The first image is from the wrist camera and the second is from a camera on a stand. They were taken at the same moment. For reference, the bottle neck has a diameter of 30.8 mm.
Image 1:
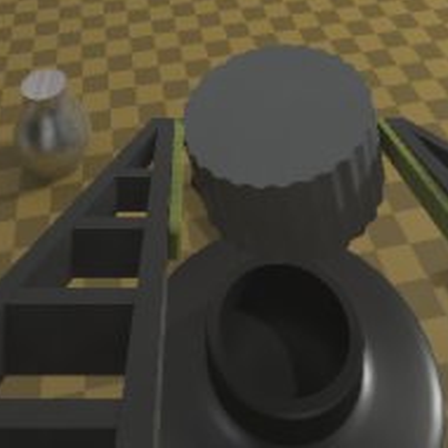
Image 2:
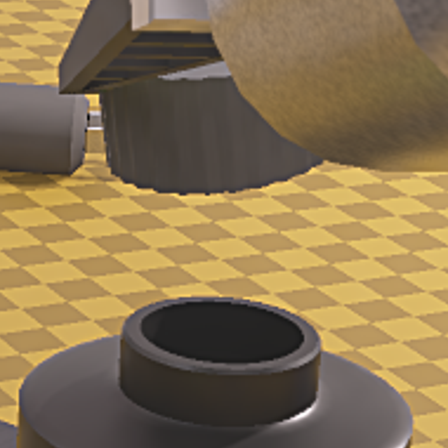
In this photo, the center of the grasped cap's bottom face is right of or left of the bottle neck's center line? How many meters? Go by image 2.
left, 0.0021 m
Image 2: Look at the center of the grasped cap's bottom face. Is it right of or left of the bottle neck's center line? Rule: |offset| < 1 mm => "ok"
left
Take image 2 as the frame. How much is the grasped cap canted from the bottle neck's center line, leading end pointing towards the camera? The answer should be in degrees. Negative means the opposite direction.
-3
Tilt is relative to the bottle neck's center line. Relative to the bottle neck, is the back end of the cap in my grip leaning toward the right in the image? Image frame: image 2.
No
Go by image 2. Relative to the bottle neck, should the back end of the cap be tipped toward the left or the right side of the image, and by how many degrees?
Toward the right side, 10 degrees
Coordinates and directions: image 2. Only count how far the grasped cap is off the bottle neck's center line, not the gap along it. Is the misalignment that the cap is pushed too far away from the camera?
Yes
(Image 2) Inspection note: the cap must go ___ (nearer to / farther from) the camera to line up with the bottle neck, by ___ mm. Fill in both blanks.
Nearer to, 12.6 mm
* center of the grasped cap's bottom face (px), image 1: (290, 177)
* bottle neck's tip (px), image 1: (283, 324)
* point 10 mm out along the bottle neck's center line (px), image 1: (283, 290)
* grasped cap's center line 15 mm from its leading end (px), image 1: (277, 120)
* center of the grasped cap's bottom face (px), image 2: (222, 150)
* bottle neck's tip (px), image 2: (222, 331)
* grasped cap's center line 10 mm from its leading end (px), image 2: (215, 89)
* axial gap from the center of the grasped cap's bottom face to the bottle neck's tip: 0.0249 m
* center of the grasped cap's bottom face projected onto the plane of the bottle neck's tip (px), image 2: (211, 300)
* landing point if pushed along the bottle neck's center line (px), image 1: (289, 263)
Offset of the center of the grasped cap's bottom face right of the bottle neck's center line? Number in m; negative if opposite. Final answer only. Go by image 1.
+0.0011
